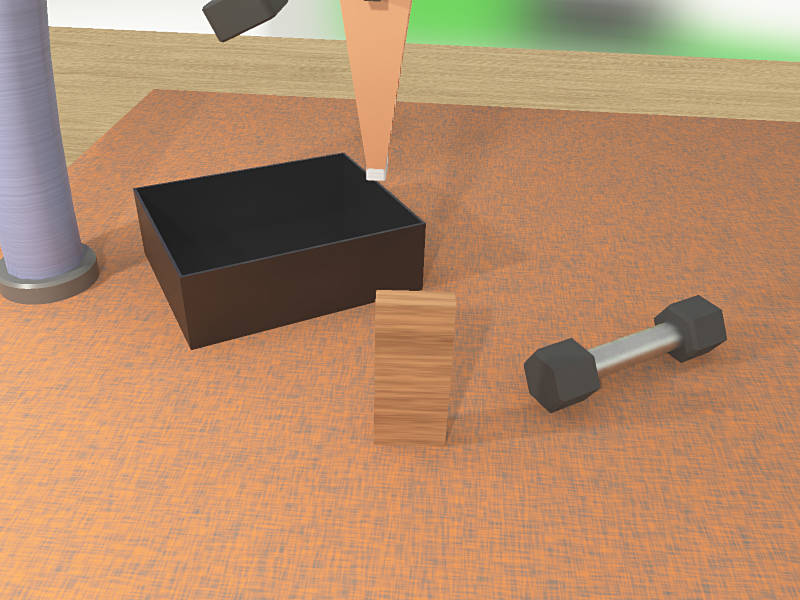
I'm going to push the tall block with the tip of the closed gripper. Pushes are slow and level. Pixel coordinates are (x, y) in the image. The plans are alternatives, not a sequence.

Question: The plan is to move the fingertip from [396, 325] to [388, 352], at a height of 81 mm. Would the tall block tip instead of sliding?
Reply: Yes.

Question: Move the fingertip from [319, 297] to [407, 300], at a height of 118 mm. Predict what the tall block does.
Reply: It starts to tip over.
